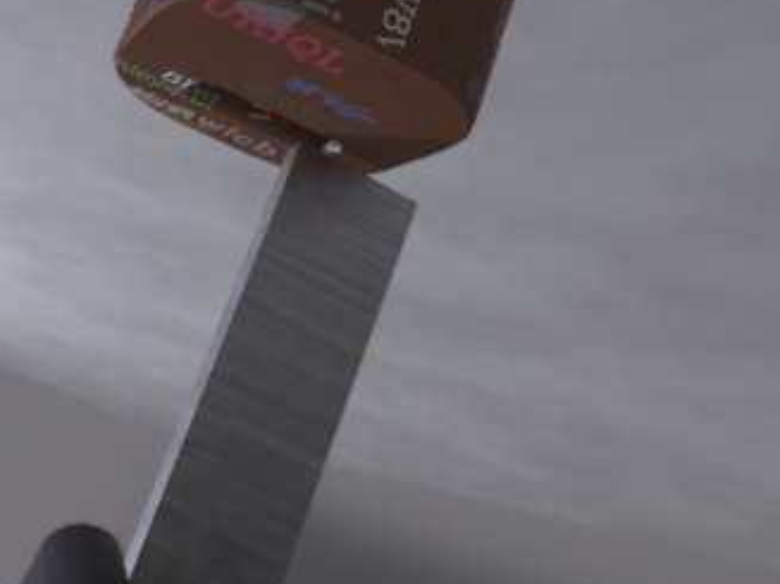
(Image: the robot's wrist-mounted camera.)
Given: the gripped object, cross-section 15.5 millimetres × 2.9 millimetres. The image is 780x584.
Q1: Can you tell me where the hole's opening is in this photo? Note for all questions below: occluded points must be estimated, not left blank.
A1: (263, 120)
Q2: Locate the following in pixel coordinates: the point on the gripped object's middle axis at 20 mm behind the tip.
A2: (293, 333)
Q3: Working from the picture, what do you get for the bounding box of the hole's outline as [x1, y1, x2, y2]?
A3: [189, 82, 339, 155]
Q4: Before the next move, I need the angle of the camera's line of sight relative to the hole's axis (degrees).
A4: 66.6
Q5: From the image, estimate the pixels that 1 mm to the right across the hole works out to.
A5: 9.1
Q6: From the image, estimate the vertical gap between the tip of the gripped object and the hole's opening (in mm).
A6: 1.5
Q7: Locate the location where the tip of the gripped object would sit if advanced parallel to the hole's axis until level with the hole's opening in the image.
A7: (357, 162)
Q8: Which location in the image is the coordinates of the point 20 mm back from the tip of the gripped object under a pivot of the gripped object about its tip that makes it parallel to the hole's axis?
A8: (298, 337)
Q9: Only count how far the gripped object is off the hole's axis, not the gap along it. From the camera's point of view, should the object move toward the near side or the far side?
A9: Toward the near side.
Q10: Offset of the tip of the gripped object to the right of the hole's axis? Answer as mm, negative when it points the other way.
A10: 11.2
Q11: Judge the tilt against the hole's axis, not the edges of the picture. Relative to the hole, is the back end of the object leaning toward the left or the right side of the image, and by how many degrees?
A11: Toward the left side, 1.9 degrees
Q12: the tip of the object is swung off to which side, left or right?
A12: right
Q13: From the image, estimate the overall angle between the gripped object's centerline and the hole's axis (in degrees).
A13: 4.0
